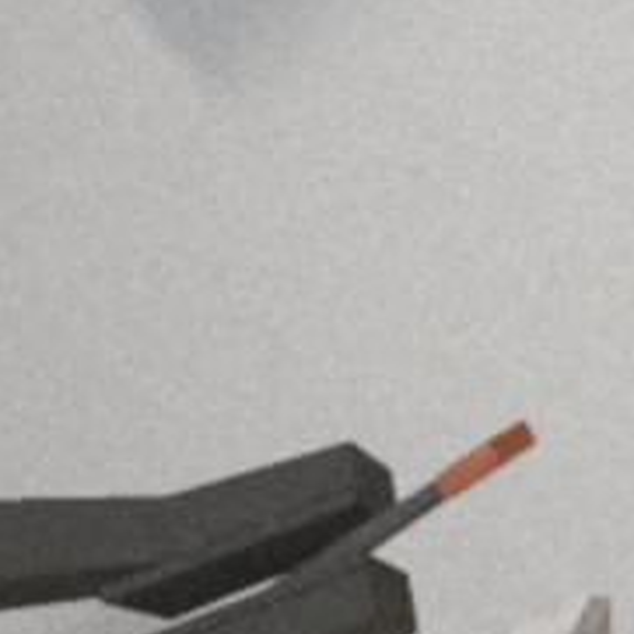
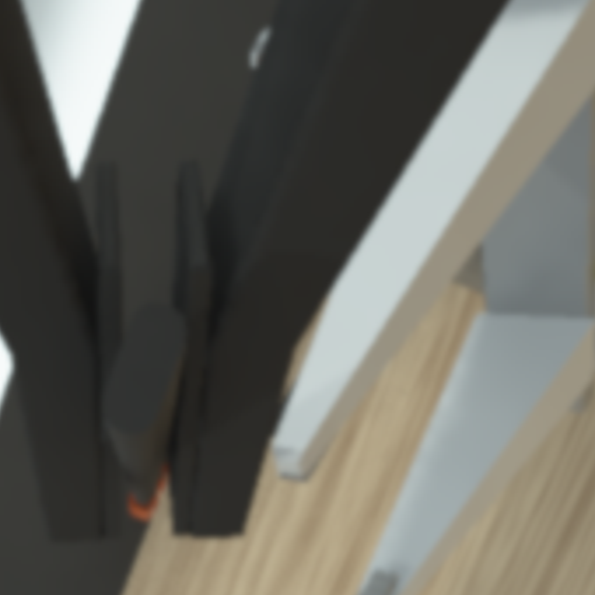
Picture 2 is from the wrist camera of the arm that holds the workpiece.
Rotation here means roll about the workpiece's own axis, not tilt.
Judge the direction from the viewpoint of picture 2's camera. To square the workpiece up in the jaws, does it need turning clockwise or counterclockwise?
Counterclockwise
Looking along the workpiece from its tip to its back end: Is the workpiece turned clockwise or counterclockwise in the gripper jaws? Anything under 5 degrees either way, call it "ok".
Counterclockwise
